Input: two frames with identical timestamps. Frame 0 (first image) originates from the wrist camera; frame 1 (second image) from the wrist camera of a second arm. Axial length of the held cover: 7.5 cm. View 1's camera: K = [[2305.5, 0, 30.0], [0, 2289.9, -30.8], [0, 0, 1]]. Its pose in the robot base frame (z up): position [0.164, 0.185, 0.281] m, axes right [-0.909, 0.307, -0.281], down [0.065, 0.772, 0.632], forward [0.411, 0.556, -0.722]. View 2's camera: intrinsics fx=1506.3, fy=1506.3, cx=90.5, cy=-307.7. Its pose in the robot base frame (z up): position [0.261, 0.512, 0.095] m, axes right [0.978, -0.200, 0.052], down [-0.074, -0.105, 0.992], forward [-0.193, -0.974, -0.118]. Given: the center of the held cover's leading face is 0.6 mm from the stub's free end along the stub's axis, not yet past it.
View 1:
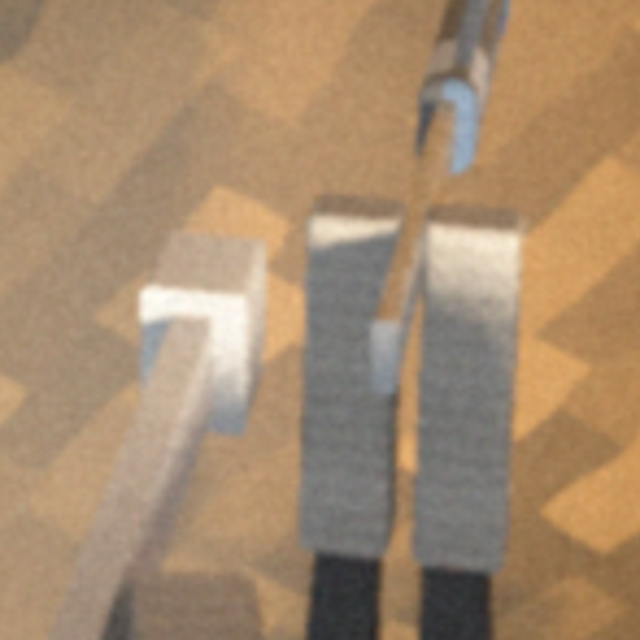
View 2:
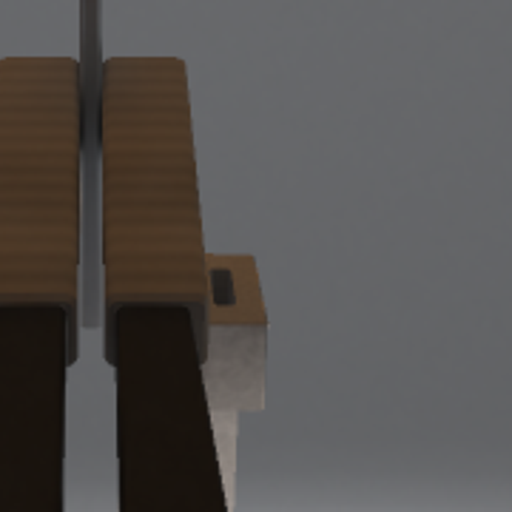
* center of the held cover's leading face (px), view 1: [215, 301]
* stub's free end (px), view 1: [385, 357]
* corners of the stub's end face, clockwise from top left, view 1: [372, 321], [399, 323], [397, 394], [371, 391]
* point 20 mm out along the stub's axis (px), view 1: [356, 464]
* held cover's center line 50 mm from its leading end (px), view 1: [96, 633]
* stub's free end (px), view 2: [91, 307]
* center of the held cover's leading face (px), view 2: [222, 286]
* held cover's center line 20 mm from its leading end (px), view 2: [217, 435]
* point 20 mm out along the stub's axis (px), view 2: [91, 451]
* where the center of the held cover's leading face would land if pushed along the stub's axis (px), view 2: [222, 282]
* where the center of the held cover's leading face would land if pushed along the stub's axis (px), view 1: [217, 298]
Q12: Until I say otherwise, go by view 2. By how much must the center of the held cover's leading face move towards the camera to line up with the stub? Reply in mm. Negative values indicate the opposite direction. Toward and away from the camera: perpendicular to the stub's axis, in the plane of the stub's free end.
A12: 5.1
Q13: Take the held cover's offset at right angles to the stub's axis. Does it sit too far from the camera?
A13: Yes.
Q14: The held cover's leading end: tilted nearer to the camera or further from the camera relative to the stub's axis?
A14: further
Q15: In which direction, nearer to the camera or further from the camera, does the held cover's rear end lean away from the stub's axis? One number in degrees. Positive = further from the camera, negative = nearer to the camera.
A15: -4
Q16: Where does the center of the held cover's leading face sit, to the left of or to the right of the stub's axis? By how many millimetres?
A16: right, 15.1 mm
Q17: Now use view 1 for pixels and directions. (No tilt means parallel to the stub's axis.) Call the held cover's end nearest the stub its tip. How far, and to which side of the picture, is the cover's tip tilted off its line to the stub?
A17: 2° to the left
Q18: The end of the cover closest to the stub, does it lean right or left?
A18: It leans left.
